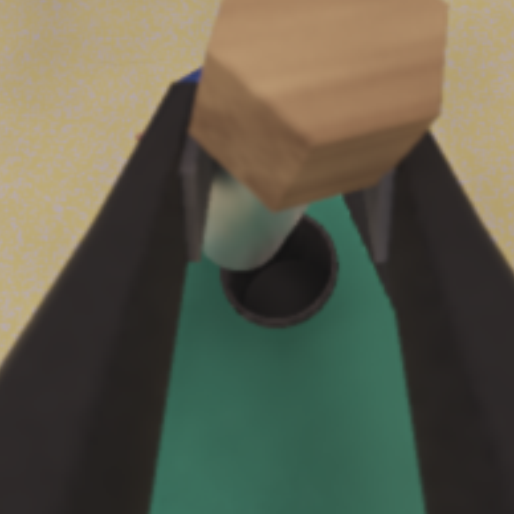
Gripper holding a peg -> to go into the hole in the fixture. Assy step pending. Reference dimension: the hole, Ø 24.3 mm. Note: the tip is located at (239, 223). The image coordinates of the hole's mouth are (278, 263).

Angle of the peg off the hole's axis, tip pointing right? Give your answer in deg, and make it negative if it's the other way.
-14
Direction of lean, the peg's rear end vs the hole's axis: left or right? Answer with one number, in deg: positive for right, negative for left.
14
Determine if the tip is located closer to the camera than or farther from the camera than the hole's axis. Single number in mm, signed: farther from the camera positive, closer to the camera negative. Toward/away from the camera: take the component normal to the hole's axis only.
4.2
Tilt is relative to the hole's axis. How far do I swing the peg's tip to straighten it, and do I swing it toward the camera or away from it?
14°, toward the camera
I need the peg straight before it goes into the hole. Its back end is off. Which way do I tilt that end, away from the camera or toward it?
Away from the camera.
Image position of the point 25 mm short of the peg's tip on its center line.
(259, 182)
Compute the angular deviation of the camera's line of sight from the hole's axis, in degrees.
24
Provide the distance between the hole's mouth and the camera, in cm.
16.5 cm
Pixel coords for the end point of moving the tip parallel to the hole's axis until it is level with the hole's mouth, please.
(250, 254)
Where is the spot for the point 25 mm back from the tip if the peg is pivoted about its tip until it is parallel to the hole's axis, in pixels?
(218, 162)
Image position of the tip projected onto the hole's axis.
(269, 232)
